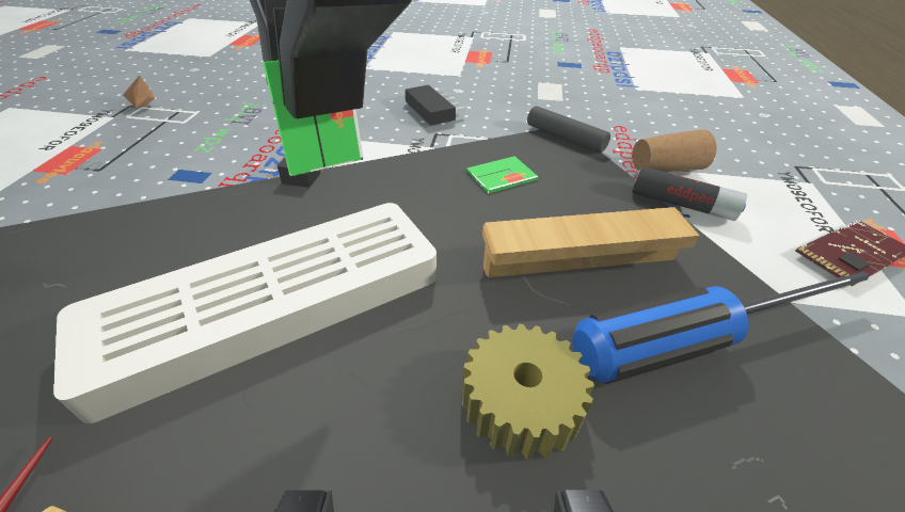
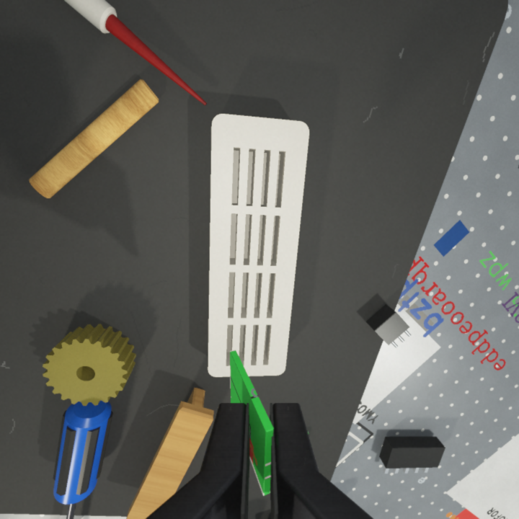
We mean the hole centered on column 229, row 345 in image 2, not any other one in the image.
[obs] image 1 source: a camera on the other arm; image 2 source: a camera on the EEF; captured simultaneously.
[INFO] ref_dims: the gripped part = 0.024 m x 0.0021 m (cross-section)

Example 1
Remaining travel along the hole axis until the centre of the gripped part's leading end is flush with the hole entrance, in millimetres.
45 mm
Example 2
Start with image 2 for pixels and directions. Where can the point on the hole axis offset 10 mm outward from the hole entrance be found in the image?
(229, 357)
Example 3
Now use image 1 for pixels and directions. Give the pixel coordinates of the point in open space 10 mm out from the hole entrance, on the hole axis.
(383, 236)
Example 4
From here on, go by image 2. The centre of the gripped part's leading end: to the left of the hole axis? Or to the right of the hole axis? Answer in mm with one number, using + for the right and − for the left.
1
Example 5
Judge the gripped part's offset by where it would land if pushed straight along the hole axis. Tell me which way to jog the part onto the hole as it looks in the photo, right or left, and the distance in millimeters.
Left, 1 millimeter
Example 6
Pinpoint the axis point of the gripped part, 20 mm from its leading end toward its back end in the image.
(252, 425)
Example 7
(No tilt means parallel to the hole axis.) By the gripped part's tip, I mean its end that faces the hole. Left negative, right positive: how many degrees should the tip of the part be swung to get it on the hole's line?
15°
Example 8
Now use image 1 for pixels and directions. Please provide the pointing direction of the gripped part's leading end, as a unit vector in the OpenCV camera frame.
[0.07, 0.88, 0.47]
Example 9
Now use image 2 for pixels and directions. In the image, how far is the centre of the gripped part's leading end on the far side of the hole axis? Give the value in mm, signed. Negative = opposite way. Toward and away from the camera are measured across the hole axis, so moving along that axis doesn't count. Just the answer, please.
-16
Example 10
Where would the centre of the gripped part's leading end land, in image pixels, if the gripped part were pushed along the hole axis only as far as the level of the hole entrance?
(230, 317)
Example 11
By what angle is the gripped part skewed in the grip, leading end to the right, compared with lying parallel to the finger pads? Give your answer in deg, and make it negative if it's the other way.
-22
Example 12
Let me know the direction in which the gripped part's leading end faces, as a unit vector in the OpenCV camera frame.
[-0.37, -0.32, 0.87]
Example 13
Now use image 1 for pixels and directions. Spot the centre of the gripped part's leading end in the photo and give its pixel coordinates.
(327, 167)
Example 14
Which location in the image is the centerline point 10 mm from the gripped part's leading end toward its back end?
(321, 135)
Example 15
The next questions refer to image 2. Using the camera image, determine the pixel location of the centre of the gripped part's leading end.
(232, 377)
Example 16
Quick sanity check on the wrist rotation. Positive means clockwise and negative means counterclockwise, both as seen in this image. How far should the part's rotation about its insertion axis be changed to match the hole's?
3°
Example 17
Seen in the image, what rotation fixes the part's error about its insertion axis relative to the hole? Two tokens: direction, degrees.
clockwise 3
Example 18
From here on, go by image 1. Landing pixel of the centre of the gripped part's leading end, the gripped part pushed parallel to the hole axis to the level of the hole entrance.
(346, 269)
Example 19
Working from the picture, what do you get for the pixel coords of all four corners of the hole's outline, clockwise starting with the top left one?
(354, 263), (411, 242), (414, 247), (357, 268)
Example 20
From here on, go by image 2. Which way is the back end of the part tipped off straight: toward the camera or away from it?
The back end is tipped away from the camera.
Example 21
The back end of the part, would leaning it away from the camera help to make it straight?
No
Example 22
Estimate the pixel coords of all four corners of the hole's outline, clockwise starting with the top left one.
(227, 324), (233, 324), (231, 365), (225, 366)
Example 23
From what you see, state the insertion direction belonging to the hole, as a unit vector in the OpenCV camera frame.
[-0.12, -0.27, 0.96]
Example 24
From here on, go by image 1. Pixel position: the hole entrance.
(385, 255)
